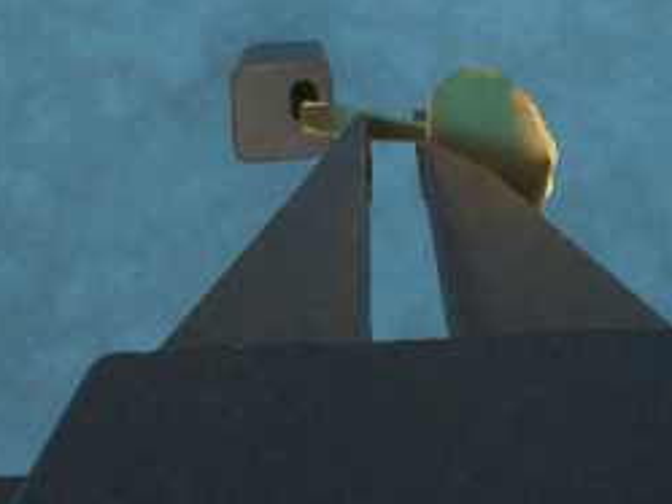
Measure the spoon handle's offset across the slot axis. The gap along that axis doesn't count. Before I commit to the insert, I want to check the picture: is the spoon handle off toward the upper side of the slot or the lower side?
It's off toward the lower side in the picture.

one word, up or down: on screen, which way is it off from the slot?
down

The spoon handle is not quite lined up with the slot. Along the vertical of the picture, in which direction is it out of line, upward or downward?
Downward

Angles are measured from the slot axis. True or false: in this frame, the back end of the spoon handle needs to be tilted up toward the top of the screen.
False

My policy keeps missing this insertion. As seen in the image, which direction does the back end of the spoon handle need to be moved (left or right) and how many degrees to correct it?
Left, 18 degrees

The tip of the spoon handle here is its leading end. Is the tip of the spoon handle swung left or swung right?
It's swung left.

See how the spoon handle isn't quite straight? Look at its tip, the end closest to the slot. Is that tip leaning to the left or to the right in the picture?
Left
